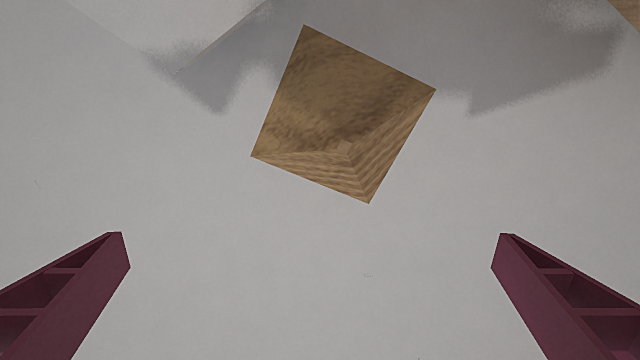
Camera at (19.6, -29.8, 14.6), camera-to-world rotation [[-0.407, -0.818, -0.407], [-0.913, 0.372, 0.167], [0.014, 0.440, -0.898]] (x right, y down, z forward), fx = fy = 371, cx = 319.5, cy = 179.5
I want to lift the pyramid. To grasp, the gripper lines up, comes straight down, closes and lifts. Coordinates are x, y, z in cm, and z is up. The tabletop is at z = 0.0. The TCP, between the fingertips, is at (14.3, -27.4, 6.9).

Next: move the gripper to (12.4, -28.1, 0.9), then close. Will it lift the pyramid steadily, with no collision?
No.

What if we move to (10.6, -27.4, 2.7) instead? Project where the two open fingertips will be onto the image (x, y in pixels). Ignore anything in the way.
(232, 255) and (469, 255)

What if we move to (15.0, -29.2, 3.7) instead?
(207, 151) and (502, 153)
